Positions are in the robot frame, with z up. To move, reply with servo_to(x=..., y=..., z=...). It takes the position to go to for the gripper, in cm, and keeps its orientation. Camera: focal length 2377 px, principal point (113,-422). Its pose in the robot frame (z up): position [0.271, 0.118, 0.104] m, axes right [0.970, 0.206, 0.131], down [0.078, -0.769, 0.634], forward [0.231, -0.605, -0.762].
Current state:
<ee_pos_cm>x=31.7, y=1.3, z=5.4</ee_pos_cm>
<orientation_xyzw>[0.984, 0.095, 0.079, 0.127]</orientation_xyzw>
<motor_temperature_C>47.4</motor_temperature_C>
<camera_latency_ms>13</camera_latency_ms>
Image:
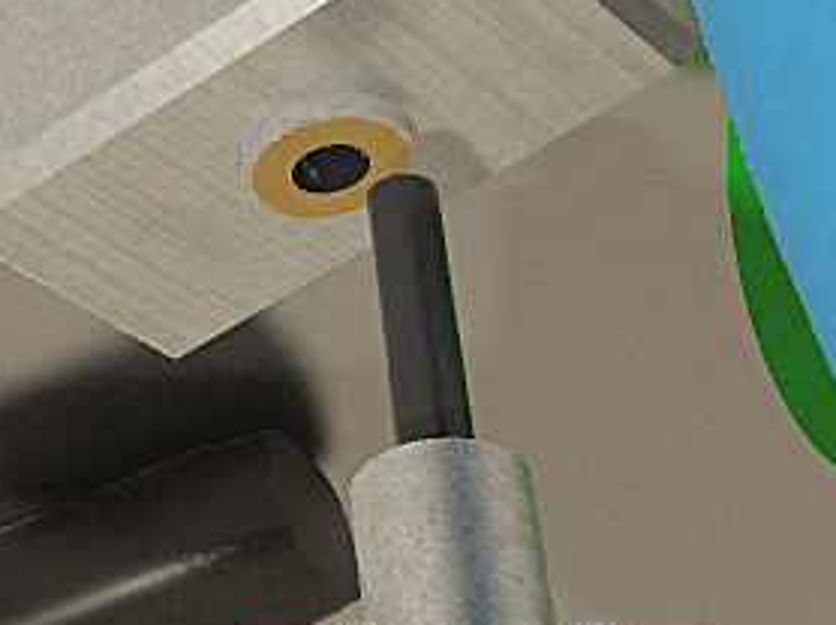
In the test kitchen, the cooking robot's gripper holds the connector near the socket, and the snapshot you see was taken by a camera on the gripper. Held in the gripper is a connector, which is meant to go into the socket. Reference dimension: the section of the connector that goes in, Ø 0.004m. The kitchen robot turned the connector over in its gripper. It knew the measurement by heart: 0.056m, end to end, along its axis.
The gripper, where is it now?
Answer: x=31.7, y=1.3, z=5.4
